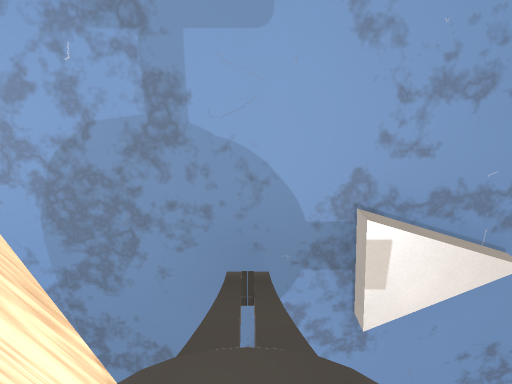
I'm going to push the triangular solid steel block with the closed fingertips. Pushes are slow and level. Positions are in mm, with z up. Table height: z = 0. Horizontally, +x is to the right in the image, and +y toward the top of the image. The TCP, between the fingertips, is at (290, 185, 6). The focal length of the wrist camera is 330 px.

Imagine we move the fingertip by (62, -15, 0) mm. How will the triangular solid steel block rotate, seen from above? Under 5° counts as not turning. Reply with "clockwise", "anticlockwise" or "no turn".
anticlockwise

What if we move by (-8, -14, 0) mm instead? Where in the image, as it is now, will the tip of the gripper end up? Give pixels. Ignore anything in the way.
(230, 301)

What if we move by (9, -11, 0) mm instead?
(268, 295)

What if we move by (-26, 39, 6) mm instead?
(180, 195)

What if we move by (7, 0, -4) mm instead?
(263, 270)
